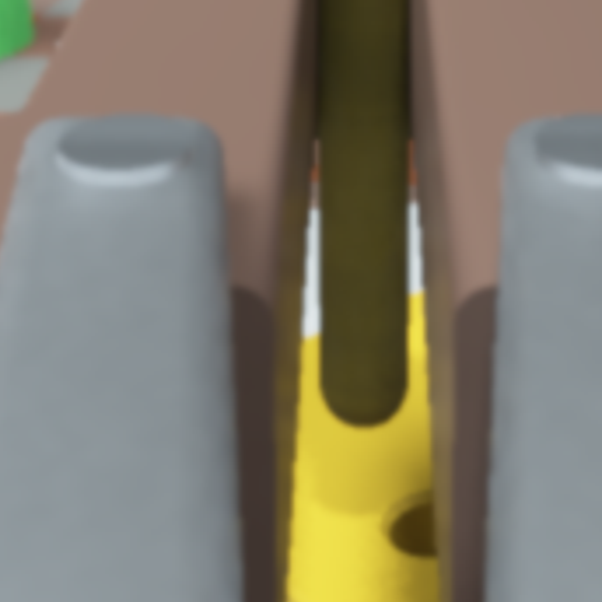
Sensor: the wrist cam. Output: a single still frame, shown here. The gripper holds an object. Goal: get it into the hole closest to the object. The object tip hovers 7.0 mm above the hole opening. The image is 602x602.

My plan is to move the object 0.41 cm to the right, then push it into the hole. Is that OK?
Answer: No. Swing the object's upper end 3.7 degrees to the left, pivoting on its tip. Then make that move, and guide it straight in.
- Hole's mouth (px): (436, 523)
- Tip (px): (364, 421)
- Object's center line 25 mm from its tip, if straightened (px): (337, 39)
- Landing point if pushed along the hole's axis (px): (371, 522)
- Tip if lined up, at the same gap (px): (429, 420)
